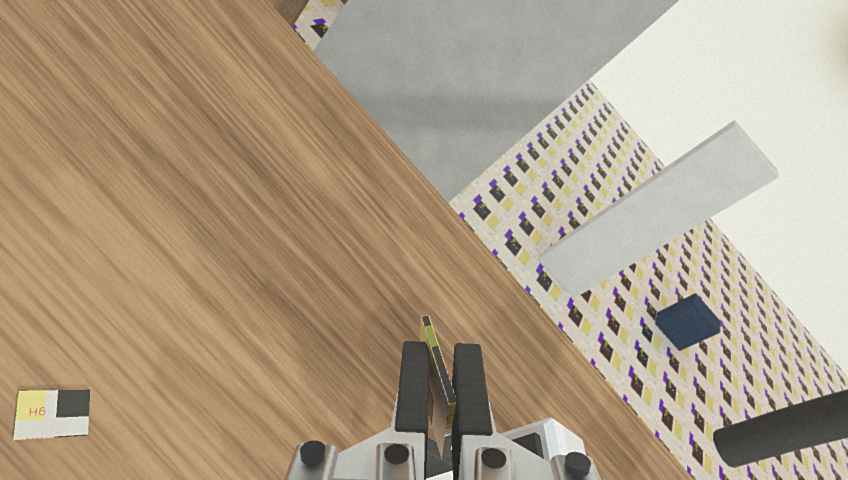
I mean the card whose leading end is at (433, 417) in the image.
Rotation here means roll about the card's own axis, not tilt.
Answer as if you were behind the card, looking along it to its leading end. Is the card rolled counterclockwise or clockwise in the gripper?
counterclockwise

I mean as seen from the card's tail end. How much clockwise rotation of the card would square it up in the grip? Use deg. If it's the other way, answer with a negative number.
17

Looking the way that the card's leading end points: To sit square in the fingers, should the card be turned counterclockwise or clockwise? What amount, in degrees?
clockwise, 17°

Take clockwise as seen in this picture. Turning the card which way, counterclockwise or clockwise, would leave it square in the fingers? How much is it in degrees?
clockwise, 17°
